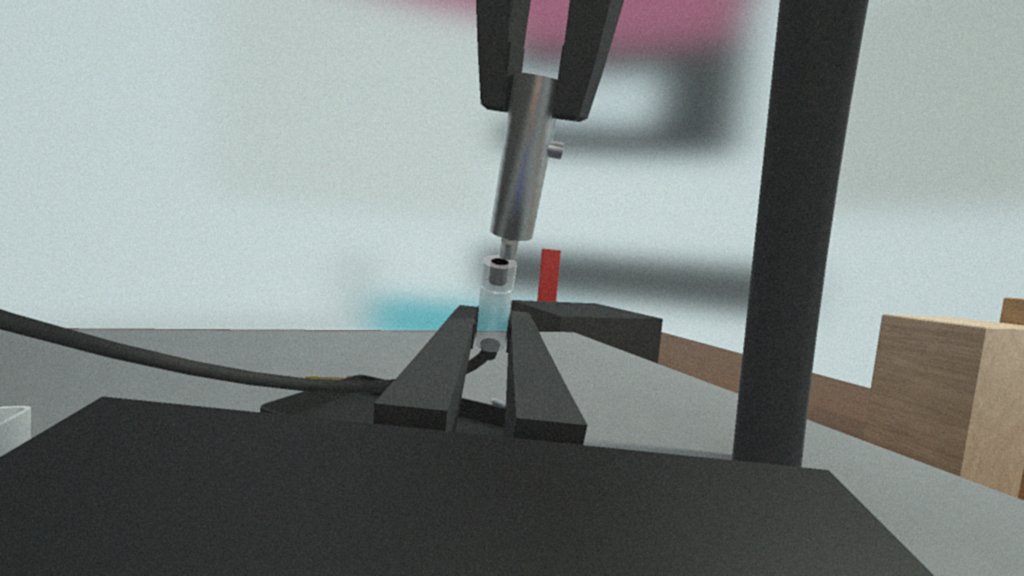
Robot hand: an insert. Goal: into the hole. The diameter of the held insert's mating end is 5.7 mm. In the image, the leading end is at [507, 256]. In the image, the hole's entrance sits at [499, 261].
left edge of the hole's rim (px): [490, 260]
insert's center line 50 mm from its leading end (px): [537, 89]
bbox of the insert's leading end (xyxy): [498, 253, 515, 260]
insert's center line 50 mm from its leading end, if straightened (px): [528, 87]
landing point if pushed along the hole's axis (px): [504, 273]
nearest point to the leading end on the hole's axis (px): [501, 245]
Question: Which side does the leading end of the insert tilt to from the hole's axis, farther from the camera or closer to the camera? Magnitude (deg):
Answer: closer, 3°
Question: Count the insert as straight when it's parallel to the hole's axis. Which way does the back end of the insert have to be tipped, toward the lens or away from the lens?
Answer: Toward the lens
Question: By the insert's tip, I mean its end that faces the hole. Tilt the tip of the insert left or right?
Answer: Right
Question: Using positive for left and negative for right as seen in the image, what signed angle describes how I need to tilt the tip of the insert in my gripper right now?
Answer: -3°
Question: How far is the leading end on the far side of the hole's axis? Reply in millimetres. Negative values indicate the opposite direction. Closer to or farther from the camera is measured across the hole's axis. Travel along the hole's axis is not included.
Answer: -9.6
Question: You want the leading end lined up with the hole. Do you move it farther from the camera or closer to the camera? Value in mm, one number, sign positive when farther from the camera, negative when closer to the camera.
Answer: 9.6
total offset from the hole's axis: 9.9 mm
